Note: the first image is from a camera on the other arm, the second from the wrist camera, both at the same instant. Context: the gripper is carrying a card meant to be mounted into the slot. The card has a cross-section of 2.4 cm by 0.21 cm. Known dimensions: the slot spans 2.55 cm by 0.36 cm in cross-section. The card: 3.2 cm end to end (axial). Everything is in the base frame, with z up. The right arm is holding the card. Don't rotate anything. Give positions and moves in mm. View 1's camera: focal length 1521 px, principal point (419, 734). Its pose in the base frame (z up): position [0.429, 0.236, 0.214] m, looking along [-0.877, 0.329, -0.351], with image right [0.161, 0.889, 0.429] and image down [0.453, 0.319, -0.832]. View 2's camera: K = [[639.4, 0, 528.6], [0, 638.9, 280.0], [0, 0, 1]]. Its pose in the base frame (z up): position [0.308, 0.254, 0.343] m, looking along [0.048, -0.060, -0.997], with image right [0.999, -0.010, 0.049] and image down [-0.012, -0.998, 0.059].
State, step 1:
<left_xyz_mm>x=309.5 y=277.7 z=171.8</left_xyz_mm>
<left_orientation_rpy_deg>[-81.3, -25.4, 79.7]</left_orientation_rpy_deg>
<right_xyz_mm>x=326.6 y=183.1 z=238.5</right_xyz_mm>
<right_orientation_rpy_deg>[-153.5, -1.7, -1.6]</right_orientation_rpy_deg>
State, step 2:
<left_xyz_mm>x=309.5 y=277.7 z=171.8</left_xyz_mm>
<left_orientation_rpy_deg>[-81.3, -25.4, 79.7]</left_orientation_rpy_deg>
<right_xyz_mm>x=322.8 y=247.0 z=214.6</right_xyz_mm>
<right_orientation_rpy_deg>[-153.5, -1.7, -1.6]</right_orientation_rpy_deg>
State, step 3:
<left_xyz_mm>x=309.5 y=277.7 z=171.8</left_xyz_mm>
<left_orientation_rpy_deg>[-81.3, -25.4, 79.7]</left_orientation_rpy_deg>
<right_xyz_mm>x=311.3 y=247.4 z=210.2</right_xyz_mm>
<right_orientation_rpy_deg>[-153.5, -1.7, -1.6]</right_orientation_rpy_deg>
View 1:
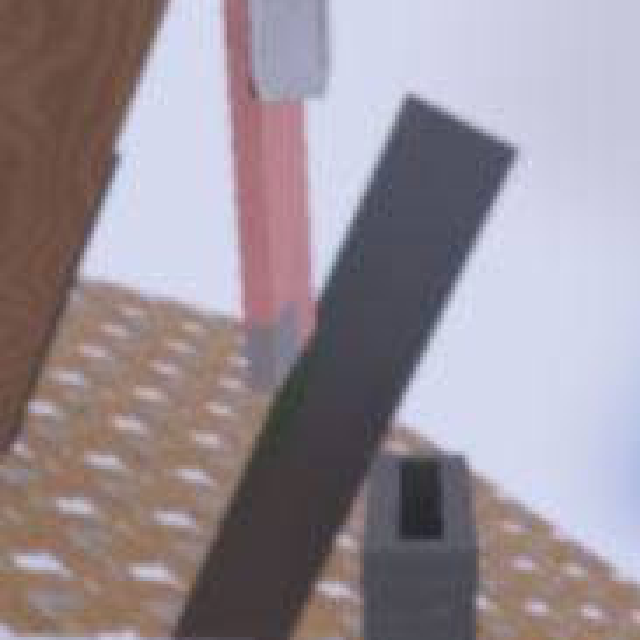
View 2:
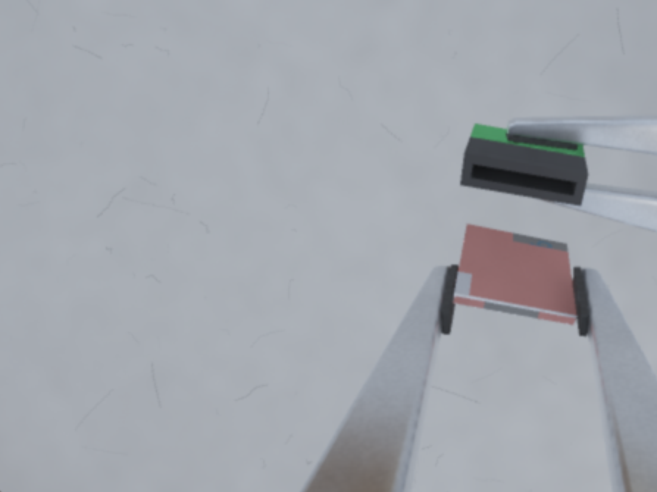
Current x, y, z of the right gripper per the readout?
x=311.3 y=247.4 z=210.2
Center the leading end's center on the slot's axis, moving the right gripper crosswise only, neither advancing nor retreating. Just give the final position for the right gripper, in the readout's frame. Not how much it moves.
x=312.6 y=256.6 z=214.6
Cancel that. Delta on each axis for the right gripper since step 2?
x=-11.5 y=0.4 z=-4.4
